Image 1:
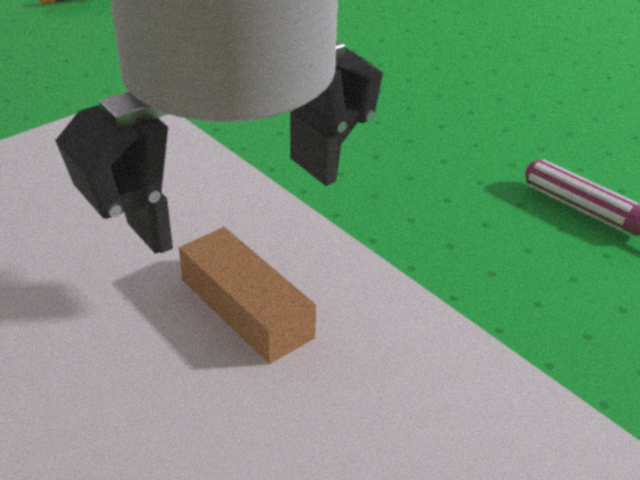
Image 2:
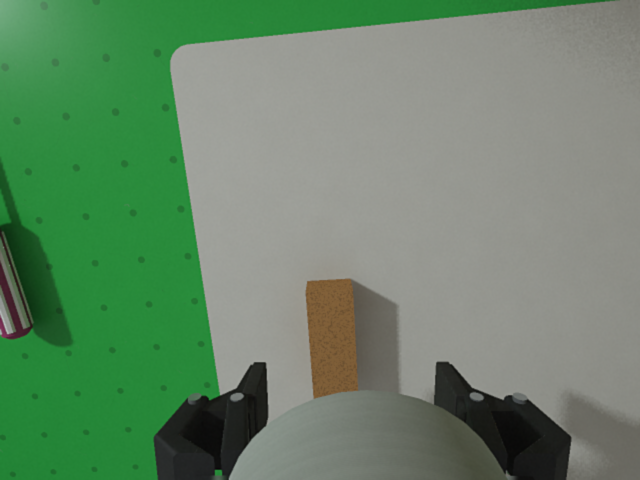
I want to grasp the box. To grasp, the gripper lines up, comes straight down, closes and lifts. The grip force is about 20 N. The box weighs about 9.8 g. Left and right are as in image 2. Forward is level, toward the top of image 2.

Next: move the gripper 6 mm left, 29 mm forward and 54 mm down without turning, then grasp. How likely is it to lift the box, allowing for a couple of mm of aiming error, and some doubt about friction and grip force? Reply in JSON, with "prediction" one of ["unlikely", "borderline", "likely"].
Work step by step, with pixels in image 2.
Open fingertips: (270, 287) and (398, 286)
Their height above the table: 16 mm
Way in: clear.
The fingers overlap it by 5 mm from their tips.
Width at the pads: 25 mm
Once gripped, the pads press on it head-on.
Weight: about 9.8 g
Center of mass: (332, 342), 31 mm horizontally from the middle of where it's gripped
The pads can hold that.
Answer: {"prediction": "likely"}

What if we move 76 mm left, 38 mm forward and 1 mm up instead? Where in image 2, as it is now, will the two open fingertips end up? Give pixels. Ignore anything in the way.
(83, 304) and (255, 303)

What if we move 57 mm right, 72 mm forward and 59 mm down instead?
(384, 209) and (516, 208)

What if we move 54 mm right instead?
(393, 390) and (561, 390)

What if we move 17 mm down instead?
(273, 368) and (423, 368)

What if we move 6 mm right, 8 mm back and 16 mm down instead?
(285, 384) and (436, 384)

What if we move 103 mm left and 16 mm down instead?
(58, 368) and (207, 368)

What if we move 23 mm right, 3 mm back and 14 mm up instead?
(321, 416) and (504, 416)
